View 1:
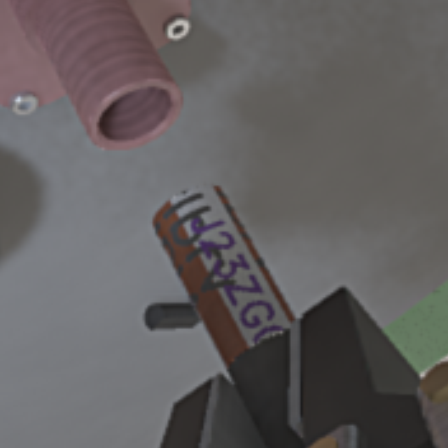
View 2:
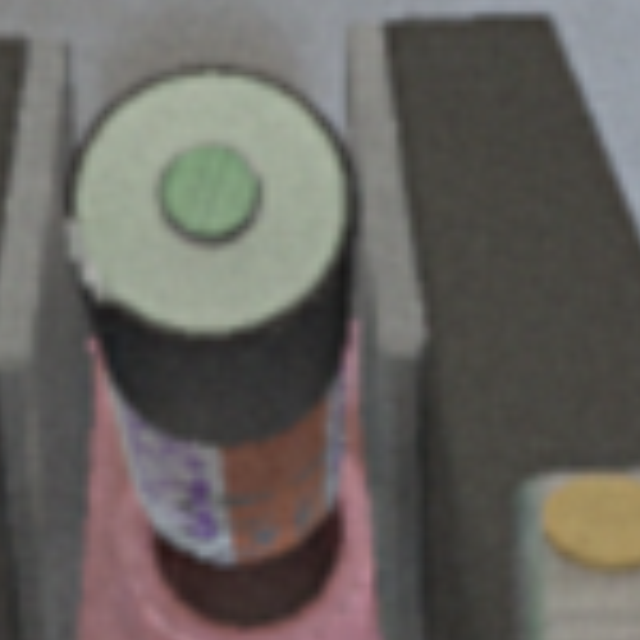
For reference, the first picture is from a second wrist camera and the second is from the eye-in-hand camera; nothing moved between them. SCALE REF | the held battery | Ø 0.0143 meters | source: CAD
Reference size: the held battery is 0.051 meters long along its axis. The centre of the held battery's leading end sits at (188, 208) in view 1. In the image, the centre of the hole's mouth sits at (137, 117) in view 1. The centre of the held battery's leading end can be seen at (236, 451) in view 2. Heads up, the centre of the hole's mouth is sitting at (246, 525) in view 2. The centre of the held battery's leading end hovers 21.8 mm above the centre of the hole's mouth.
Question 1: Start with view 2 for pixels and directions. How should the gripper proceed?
It's lined up and straight, so slide it straight in.
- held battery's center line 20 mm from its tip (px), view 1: (238, 301)
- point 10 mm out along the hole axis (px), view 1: (159, 158)
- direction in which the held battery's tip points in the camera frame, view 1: [-0.48, -0.81, 0.34]
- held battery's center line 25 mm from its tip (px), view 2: (225, 345)
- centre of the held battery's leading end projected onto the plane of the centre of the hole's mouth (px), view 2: (245, 522)
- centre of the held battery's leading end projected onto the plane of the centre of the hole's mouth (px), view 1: (138, 118)
